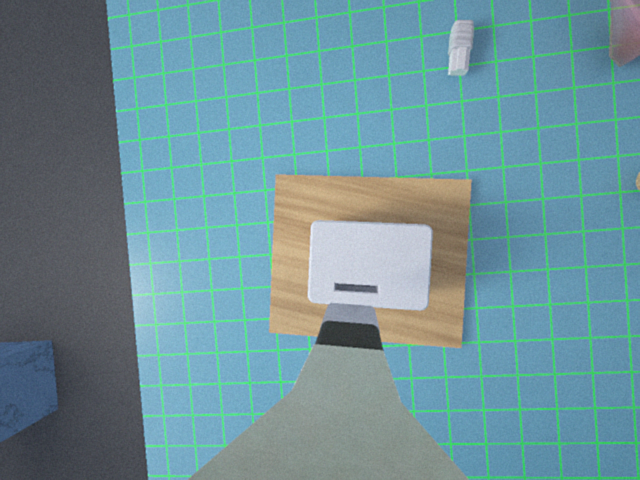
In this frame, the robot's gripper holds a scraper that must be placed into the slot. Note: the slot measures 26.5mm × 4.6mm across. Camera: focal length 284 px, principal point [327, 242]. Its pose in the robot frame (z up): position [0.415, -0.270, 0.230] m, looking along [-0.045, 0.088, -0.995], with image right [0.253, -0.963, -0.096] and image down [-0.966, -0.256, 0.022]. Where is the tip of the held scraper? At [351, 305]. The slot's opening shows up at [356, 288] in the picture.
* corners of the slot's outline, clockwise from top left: [335, 283], [378, 285], [378, 293], [334, 290]
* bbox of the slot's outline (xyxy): [334, 283, 378, 293]
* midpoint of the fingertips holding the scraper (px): [345, 392]
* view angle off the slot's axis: 10°
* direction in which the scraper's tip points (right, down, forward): [0.10, -0.05, 0.99]
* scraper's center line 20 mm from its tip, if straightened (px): [350, 315]
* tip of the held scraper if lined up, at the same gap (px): [356, 296]
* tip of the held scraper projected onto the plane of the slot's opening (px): [351, 296]

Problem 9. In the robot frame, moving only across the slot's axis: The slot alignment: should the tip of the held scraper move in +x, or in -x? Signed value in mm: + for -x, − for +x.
-5

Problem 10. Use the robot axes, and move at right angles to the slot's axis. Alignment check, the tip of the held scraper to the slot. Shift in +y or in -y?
-y

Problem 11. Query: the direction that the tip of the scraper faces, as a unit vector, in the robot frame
[0.03, 0.00, -1.00]

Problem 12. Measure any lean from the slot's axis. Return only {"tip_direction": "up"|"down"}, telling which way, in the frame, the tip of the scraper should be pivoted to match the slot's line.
{"tip_direction": "down"}

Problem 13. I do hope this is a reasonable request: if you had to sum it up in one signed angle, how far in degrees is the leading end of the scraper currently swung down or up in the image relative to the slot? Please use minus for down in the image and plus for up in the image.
+2°

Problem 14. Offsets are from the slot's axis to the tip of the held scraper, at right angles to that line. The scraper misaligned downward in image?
Yes

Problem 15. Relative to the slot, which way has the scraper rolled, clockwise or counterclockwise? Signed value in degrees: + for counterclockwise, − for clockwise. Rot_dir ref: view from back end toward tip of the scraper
0

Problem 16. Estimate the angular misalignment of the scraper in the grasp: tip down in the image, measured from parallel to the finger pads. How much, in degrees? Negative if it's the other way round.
-3

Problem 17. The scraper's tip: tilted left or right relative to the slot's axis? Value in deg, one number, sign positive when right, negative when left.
0

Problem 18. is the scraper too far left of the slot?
yes

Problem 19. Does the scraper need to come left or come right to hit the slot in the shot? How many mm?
Right, 3 mm

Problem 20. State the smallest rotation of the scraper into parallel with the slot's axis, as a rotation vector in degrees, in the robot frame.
[0, 2, 0]
